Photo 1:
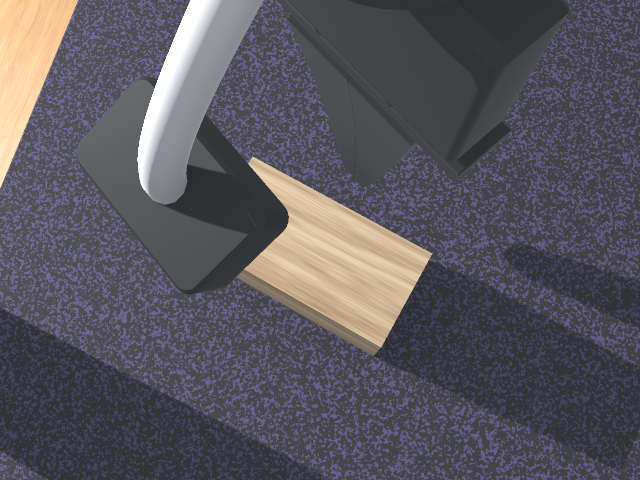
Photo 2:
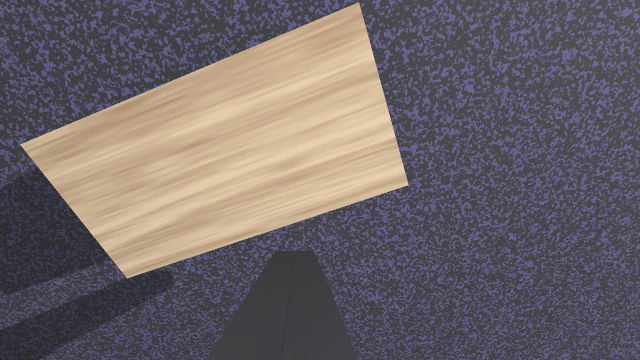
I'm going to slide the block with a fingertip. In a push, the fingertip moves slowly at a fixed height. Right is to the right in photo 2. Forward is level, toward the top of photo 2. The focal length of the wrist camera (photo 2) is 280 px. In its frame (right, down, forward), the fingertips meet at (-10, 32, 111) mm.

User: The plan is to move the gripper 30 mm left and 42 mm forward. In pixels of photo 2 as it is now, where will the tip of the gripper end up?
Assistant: (203, 157)

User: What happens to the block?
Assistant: It slides, and turns clockwise by about 25° (seen from above).

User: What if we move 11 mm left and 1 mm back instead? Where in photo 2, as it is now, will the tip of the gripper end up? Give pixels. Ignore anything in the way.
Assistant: (267, 261)

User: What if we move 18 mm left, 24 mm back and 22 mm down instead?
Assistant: (263, 271)

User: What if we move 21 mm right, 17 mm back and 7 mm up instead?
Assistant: (348, 305)
